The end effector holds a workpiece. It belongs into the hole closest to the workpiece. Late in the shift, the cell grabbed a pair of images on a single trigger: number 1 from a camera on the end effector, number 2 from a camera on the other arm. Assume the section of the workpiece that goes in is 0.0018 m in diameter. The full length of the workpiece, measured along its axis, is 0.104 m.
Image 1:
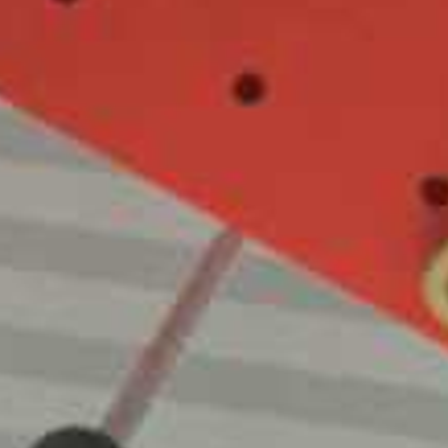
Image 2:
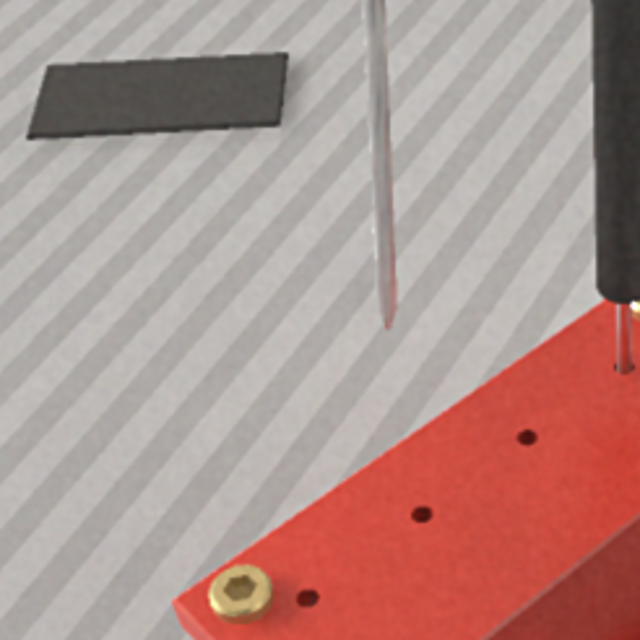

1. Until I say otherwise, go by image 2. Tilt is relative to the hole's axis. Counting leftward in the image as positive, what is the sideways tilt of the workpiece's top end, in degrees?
-5.4°
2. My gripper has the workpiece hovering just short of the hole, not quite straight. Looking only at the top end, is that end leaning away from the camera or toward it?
Away from the camera.
